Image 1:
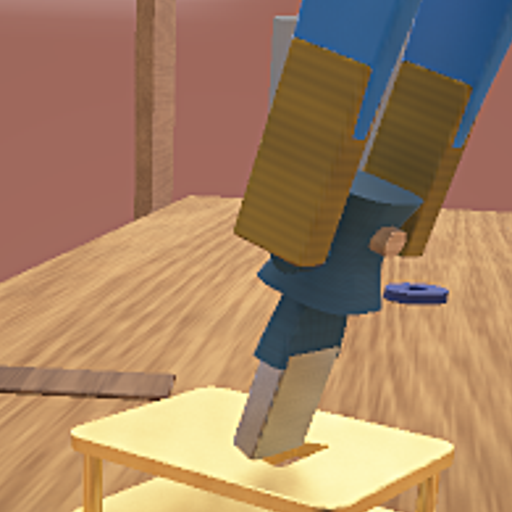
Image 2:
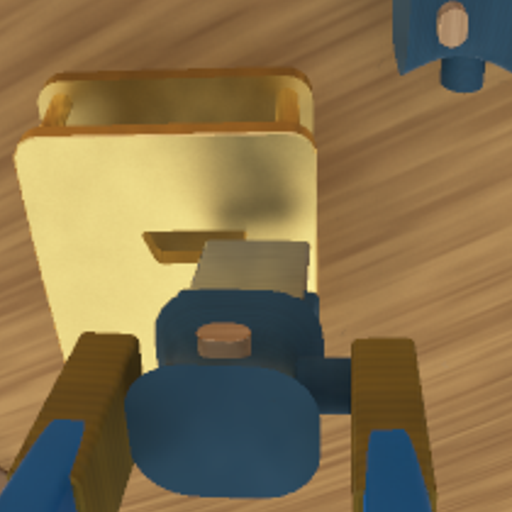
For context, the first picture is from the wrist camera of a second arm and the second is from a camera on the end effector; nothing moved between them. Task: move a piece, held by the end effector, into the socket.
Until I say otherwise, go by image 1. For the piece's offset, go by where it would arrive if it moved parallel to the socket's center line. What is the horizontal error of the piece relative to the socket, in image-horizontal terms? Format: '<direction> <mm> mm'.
left 6.2 mm
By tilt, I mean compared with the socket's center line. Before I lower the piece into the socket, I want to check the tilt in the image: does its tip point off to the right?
No
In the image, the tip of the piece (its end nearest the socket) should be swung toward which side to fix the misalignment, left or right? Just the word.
right
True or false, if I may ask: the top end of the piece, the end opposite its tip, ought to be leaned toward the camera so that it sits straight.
False
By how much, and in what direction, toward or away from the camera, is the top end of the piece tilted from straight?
6° toward the camera
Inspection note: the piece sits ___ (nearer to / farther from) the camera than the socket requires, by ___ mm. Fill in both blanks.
Nearer to, 11.8 mm
